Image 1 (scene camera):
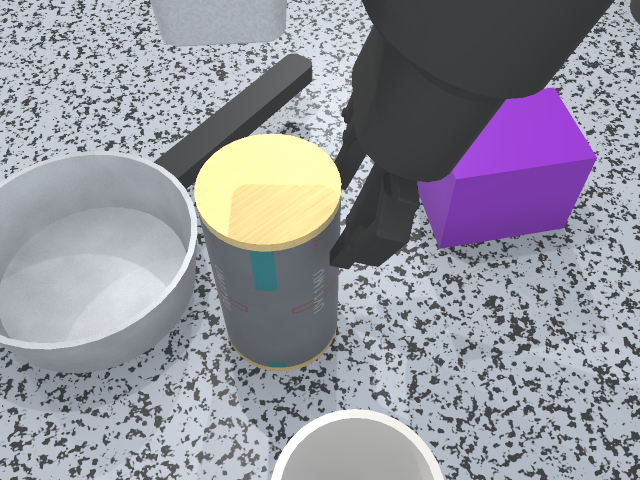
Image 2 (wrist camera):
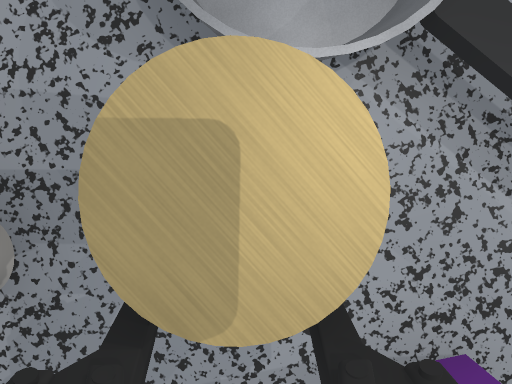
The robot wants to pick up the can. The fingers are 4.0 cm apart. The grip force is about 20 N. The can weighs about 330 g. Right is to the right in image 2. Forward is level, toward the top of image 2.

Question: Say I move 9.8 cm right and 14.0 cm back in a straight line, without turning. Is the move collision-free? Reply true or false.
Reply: true
